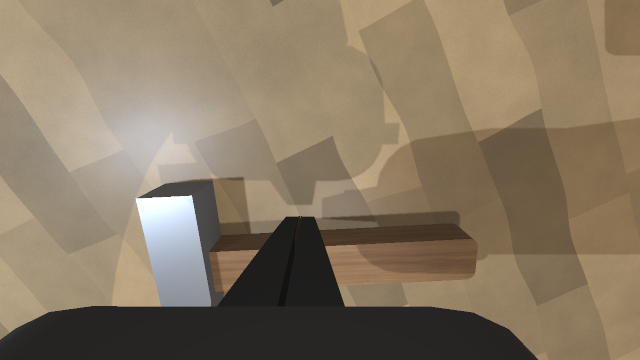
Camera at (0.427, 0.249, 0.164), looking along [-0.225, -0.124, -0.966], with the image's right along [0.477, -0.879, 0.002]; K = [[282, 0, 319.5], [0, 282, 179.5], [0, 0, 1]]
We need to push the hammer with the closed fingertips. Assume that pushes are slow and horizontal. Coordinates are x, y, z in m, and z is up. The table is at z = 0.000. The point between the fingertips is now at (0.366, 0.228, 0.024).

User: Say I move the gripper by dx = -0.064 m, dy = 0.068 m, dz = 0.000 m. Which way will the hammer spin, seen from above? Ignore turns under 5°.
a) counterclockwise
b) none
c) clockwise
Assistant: a
